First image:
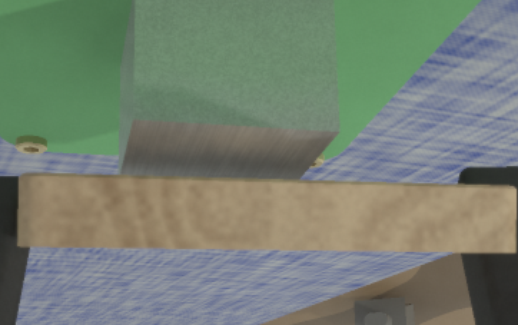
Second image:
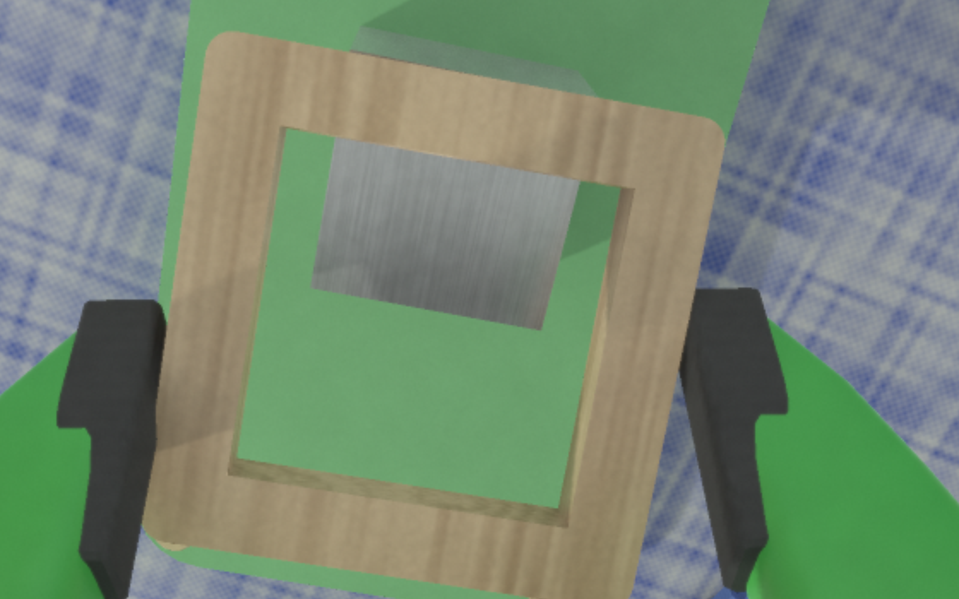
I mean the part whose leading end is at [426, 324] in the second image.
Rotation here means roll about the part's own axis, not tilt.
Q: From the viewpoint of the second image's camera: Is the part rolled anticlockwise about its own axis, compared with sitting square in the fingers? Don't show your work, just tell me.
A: No

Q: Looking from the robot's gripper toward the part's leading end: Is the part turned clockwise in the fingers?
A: Yes
